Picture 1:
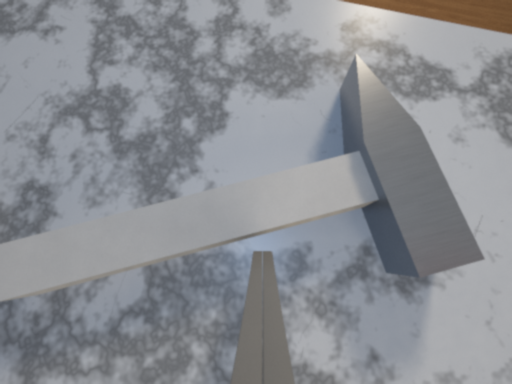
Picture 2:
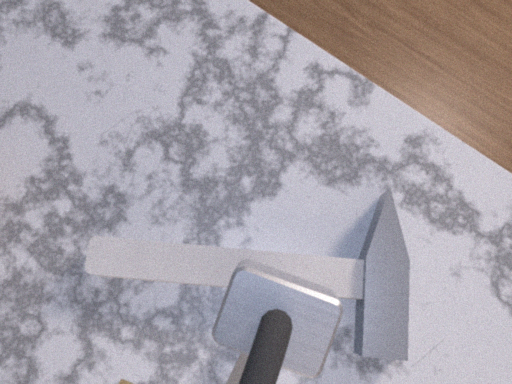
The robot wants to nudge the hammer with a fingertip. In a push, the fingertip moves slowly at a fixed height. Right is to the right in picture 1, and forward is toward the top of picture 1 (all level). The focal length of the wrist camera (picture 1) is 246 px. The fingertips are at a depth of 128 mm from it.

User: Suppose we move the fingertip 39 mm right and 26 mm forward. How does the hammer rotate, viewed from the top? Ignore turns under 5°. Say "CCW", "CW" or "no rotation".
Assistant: CW

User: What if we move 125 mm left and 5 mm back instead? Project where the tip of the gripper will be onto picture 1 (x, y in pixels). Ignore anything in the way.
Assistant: (27, 266)
